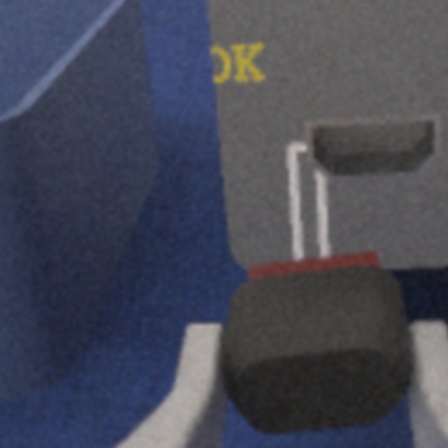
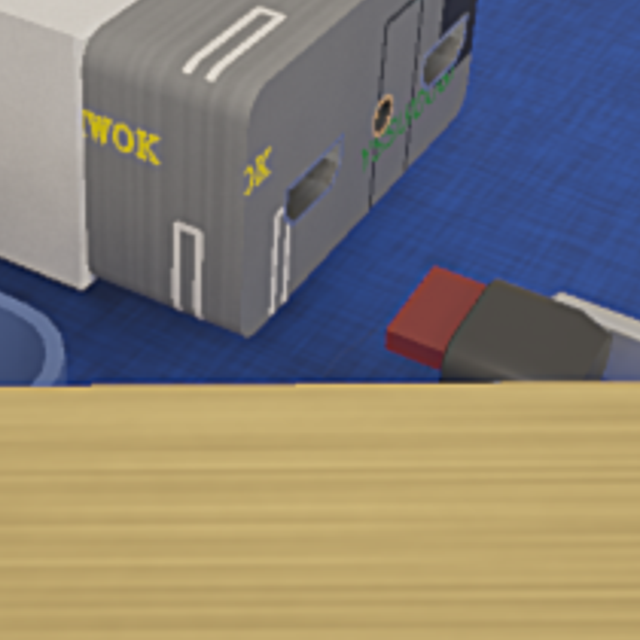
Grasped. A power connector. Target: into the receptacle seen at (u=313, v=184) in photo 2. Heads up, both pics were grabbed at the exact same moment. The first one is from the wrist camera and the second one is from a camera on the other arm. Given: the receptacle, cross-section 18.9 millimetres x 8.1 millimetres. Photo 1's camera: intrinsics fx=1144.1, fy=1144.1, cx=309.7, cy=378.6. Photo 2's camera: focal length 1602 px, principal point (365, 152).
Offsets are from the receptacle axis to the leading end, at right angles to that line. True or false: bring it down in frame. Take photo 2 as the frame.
False
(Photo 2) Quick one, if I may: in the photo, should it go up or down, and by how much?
Up, 14.8 mm
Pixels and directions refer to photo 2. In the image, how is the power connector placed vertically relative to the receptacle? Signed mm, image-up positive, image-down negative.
-14.8 mm
